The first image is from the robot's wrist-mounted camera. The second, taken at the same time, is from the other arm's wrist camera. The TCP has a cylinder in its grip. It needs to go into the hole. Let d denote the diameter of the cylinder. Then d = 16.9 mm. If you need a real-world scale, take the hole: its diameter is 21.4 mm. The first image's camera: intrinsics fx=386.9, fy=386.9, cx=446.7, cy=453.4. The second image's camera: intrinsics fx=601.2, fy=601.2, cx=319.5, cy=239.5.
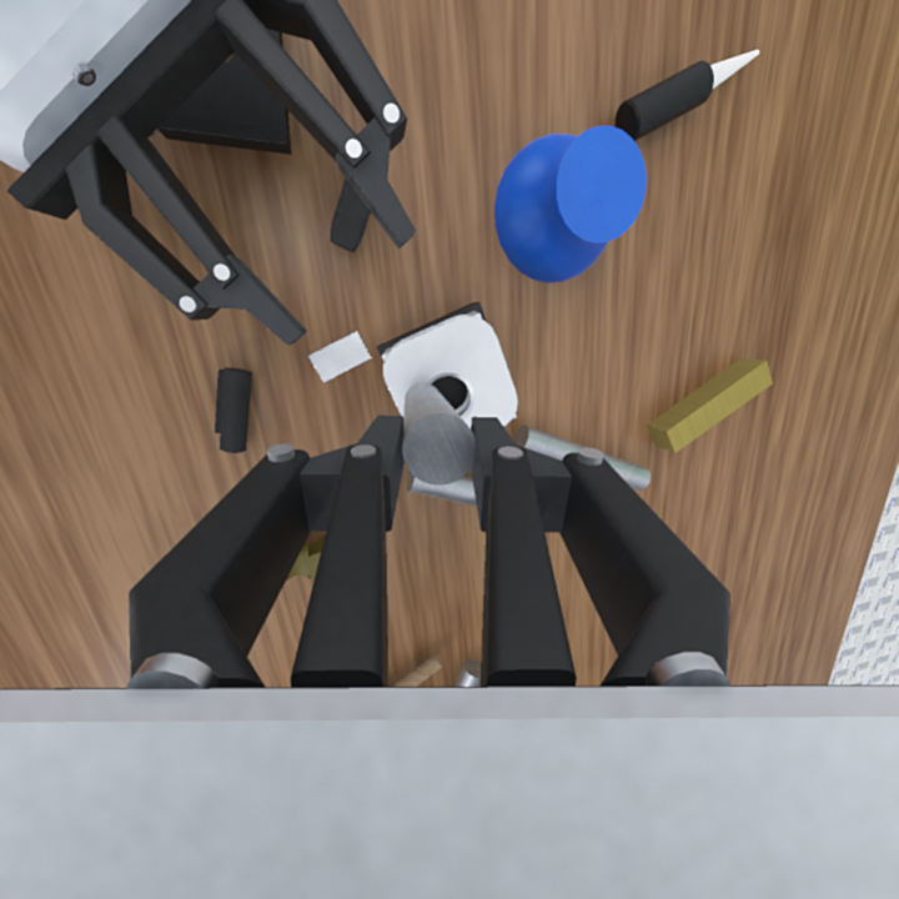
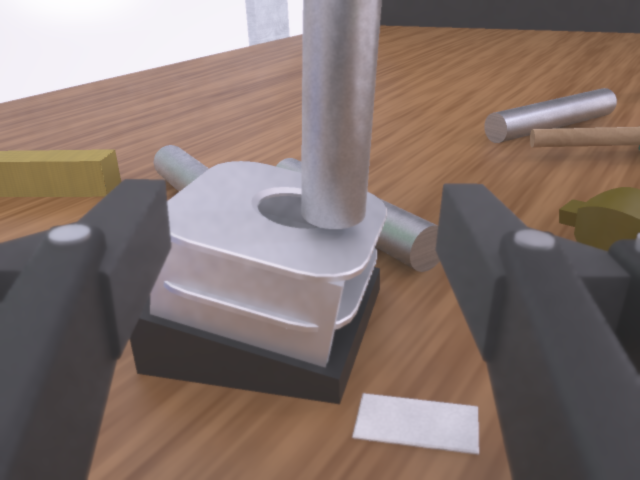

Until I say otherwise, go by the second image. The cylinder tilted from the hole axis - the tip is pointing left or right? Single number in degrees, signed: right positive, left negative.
7
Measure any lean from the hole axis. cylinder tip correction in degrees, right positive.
-7
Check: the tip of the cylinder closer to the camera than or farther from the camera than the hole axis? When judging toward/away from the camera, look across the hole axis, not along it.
closer
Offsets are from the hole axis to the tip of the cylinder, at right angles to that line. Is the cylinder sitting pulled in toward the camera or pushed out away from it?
Pulled in toward the camera, 6.8 mm.
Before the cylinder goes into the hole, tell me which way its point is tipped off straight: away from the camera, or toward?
Away
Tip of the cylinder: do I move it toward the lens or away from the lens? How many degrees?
Toward the lens, 5°
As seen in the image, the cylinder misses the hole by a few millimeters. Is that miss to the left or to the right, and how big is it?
To the right, 9.9 mm
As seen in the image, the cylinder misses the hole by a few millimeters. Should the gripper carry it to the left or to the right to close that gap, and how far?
To the left, 9.9 mm
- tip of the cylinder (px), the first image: [422, 401]
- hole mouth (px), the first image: [448, 399]
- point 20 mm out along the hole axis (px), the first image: [450, 411]
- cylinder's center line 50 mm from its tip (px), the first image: [428, 418]
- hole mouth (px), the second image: [296, 206]
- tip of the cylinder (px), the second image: [333, 212]
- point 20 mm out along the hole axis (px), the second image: [307, 137]
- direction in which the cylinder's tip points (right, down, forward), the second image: [-0.02, 0.84, 0.55]
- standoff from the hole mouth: 3.5 mm
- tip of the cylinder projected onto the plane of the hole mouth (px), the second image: [331, 223]
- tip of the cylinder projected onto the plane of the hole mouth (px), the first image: [422, 399]
